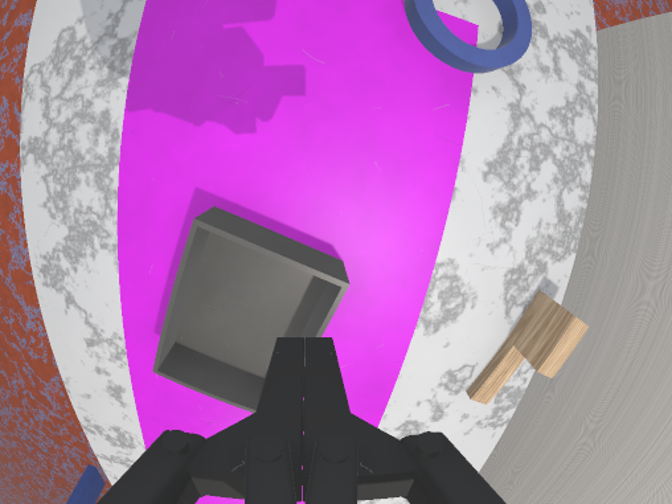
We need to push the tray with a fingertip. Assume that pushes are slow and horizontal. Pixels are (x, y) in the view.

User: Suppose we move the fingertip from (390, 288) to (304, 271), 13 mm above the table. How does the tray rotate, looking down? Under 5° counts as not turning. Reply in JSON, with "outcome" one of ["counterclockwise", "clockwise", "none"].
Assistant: {"outcome": "counterclockwise"}
